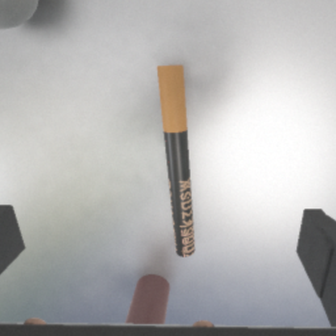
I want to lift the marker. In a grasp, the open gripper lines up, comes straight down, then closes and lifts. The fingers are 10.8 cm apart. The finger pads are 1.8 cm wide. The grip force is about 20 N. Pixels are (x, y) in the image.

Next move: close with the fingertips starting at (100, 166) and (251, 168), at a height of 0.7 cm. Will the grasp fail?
No
